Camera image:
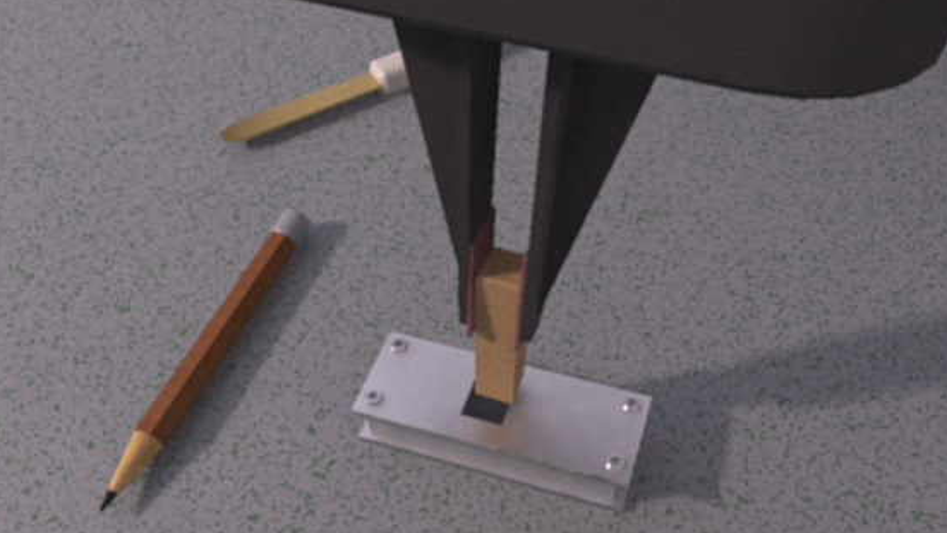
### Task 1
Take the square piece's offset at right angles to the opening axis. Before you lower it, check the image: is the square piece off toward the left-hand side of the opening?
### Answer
No
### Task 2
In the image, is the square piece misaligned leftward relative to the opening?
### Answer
No
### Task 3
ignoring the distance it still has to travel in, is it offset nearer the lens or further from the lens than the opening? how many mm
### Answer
further from the lens, 4.3 mm
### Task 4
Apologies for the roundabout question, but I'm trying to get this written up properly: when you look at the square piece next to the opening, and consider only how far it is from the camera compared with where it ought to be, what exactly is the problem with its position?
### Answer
It's too far from the camera
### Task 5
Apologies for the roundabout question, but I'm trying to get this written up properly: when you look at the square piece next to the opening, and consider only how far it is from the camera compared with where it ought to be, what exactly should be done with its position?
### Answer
Move it closer to the camera
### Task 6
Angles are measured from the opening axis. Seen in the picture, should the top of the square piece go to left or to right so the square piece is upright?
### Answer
left
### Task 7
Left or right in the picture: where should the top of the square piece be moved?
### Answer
Left
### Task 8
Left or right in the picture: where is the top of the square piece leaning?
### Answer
Right
